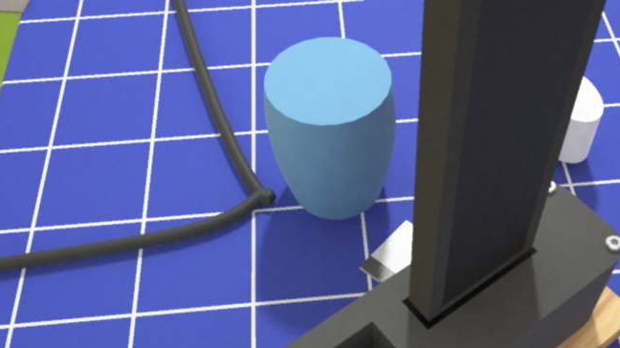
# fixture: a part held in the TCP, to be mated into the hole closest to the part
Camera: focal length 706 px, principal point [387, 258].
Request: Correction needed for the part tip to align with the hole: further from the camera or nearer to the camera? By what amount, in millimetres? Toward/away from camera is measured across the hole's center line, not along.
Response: 0.0 mm
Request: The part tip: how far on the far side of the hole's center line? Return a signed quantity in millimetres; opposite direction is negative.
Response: 0.0
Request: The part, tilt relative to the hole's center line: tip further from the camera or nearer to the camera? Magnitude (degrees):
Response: 0 degrees
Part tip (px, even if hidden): [471, 275]
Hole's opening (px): [471, 275]
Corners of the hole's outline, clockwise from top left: [401, 301], [510, 226], [537, 251], [427, 330]
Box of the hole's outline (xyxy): [401, 226, 537, 330]
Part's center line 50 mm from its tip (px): [489, 178]
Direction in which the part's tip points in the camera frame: [0.00, 0.55, 0.83]
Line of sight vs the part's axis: 33 degrees
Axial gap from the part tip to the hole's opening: 0.2 mm
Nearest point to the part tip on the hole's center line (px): [471, 275]
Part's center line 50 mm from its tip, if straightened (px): [489, 178]
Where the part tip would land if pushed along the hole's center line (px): [471, 275]
